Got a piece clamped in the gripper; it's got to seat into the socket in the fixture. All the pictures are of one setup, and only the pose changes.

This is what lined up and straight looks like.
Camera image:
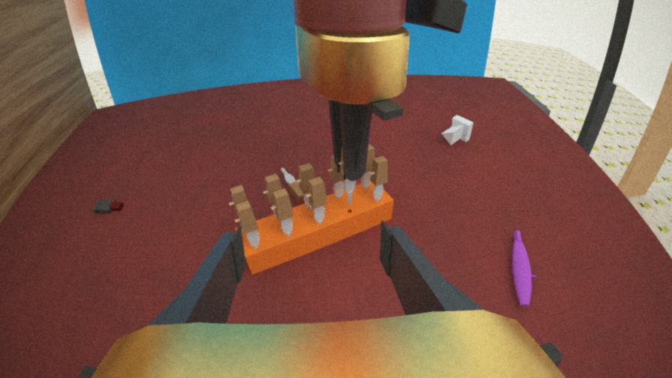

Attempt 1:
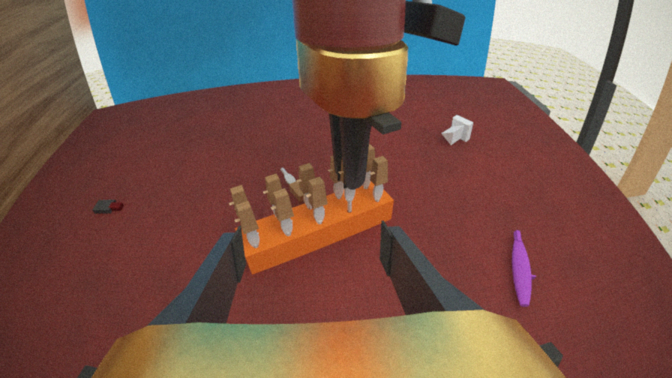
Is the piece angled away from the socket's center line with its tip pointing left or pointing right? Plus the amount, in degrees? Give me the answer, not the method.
0.1 degrees right
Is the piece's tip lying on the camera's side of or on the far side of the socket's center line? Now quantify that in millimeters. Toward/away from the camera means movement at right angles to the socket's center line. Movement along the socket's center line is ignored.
0.0 mm
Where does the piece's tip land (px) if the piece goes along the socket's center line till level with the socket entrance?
(349, 210)

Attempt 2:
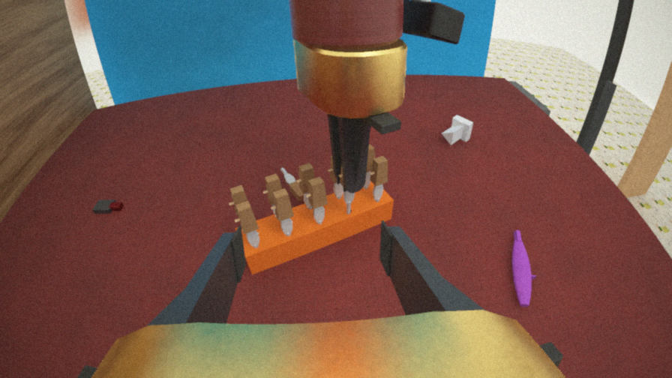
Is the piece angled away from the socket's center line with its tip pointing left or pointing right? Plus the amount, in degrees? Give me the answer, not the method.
1.4 degrees left
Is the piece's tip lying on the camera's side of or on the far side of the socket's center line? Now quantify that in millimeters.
3.7 mm to the camera's side
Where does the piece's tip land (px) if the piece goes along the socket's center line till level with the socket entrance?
(348, 213)

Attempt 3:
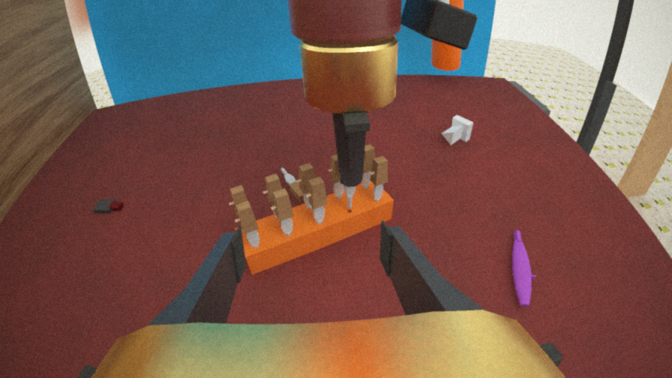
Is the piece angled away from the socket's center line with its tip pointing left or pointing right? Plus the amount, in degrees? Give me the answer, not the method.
0.1 degrees right
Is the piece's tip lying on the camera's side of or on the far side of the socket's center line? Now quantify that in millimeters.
0.1 mm to the camera's side
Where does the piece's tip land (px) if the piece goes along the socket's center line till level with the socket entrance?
(349, 211)

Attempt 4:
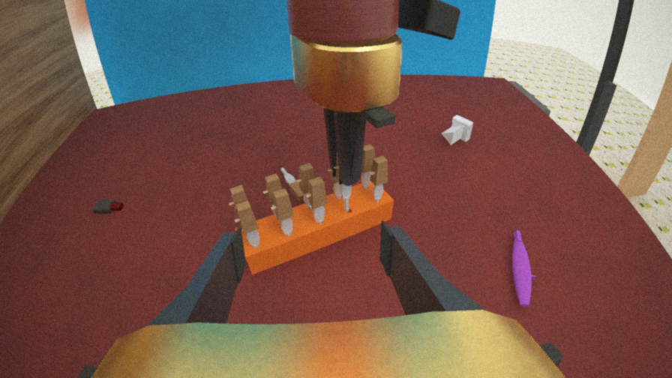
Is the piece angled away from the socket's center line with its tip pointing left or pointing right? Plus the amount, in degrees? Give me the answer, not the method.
1.3 degrees right
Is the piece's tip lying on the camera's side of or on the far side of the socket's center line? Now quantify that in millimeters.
2.7 mm to the camera's side
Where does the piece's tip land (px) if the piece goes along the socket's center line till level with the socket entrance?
(346, 213)

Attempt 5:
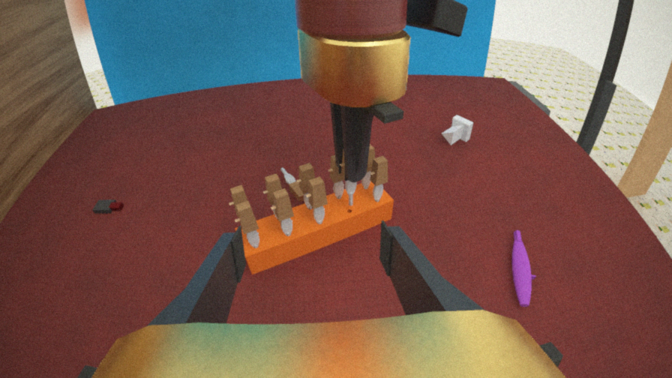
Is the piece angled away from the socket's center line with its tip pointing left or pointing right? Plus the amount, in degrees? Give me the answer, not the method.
0.0 degrees
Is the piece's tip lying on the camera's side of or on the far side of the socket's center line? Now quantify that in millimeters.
1.7 mm to the far side
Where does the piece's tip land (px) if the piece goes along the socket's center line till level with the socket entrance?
(350, 209)

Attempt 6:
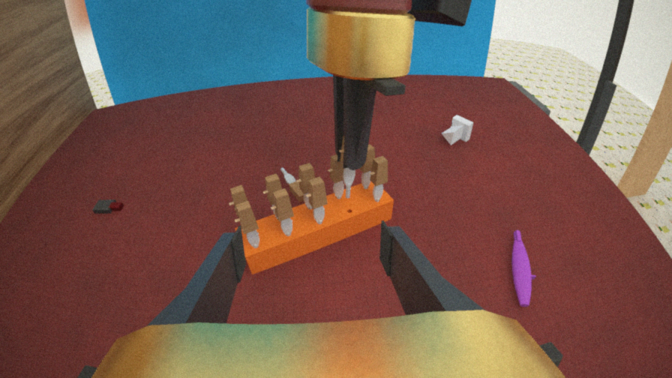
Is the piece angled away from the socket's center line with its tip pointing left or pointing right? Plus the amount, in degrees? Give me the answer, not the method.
2.8 degrees left
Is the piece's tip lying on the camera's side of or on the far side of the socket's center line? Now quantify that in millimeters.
0.7 mm to the camera's side
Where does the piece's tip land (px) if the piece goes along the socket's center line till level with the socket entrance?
(347, 211)

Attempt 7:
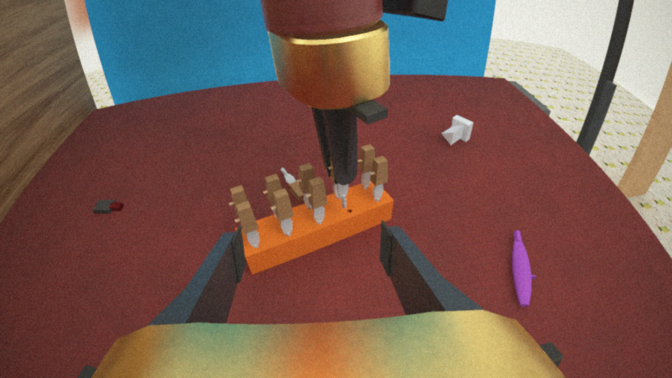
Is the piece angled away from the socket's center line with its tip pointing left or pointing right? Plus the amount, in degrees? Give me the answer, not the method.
4.0 degrees right
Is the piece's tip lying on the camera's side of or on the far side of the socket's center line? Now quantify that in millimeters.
8.6 mm to the camera's side
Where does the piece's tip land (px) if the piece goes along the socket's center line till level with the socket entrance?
(344, 217)
